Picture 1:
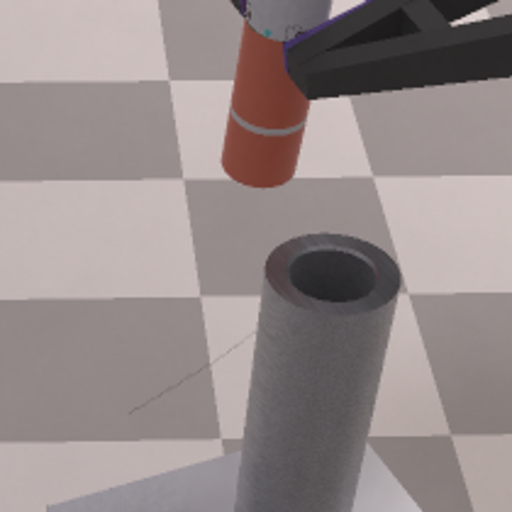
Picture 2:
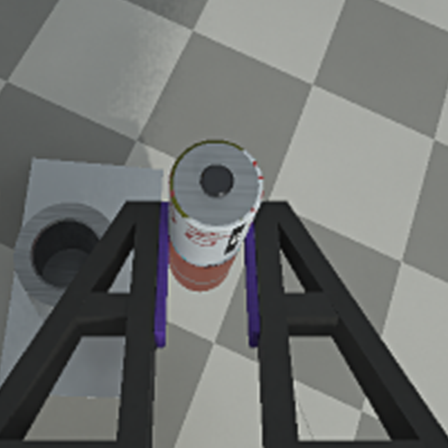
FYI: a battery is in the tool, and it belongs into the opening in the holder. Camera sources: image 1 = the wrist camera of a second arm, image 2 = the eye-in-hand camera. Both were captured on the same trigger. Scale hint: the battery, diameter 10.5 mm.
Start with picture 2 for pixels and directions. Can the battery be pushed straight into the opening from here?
No. Tilt the battery's top 7° to the right, pivoting on its leading end. Move the battery 22.4 mm to the left and 1.1 mm toward the top of the picture. Then slide it straight in.
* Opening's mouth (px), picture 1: (332, 273)
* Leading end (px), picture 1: (258, 165)
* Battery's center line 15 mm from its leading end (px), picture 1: (276, 72)
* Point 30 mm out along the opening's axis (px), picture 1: (369, 58)
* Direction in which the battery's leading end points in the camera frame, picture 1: [-0.05, 0.58, 0.81]
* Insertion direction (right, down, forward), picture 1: [-0.01, 0.66, 0.75]
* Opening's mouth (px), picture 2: (67, 253)
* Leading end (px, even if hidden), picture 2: (200, 260)
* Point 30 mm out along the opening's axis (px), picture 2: (61, 206)
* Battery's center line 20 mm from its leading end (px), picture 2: (205, 233)
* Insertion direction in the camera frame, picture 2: [-0.16, 0.41, 0.90]
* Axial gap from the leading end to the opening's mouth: 2.8 mm
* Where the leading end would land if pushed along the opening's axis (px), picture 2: (197, 263)
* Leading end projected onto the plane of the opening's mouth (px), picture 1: (256, 183)
